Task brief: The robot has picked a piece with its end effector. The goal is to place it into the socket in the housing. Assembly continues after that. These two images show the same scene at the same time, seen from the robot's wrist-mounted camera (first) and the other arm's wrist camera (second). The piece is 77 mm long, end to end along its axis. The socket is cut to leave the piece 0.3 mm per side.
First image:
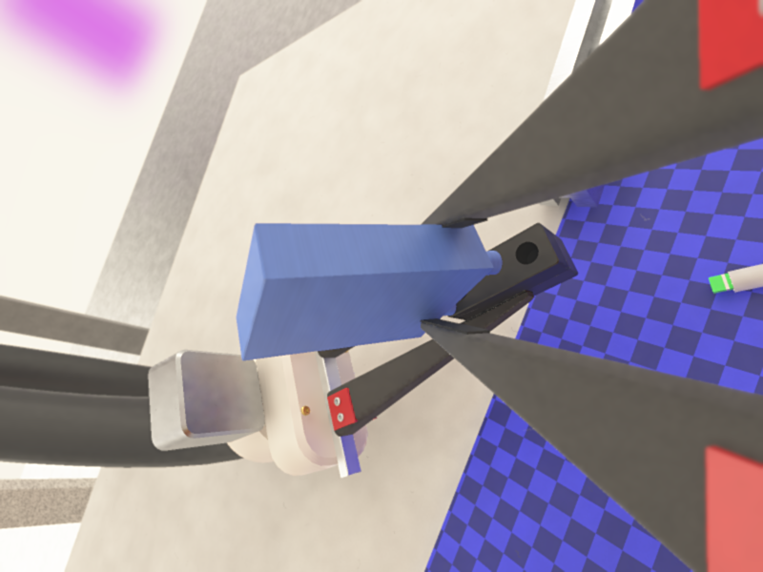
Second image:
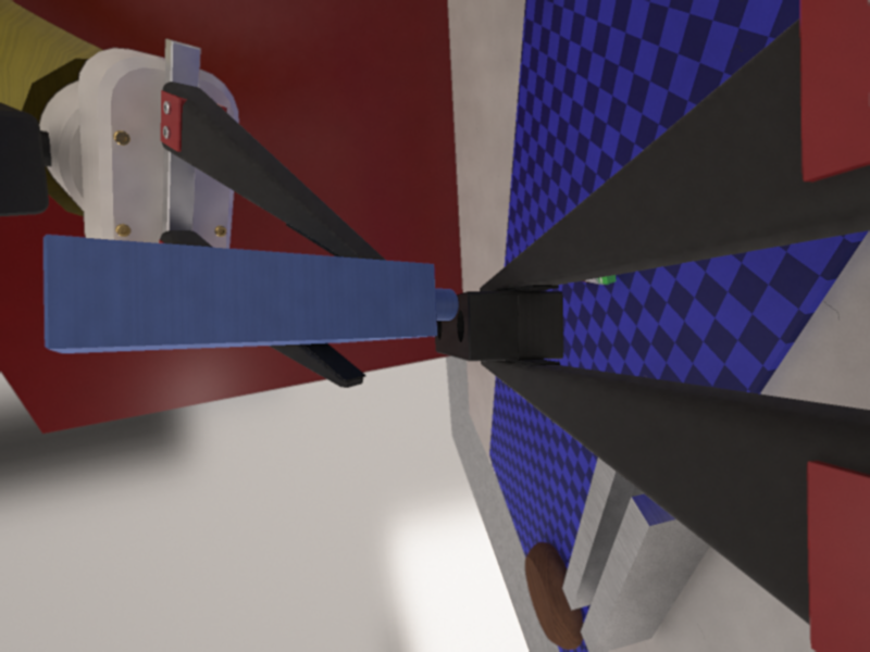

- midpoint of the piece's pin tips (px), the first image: (471, 285)

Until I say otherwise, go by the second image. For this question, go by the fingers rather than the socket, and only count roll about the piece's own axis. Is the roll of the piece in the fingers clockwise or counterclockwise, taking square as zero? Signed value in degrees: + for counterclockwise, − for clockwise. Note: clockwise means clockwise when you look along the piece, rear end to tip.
31
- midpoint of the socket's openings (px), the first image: (490, 272)
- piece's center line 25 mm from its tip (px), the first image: (410, 289)
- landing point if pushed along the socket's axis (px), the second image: (452, 309)

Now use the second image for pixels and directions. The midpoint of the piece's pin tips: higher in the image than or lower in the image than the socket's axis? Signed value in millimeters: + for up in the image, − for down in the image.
4.8
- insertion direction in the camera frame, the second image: [0.98, -0.01, 0.17]

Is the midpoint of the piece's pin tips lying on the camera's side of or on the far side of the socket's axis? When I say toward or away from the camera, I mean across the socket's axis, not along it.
camera's side

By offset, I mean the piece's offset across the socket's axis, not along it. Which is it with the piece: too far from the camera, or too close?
Too close to the camera, 4.9 mm.
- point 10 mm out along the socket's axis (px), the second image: (413, 327)

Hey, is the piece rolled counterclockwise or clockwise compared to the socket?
counterclockwise

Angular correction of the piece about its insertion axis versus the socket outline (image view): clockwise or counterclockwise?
clockwise
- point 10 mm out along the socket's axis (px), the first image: (478, 267)
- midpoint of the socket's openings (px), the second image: (448, 326)
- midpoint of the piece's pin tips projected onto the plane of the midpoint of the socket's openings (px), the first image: (483, 289)
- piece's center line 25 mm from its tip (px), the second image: (330, 309)

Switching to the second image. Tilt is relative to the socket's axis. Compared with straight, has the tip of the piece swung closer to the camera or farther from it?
farther
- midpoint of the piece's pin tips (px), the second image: (416, 309)
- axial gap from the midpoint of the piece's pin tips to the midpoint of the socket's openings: 9.8 mm
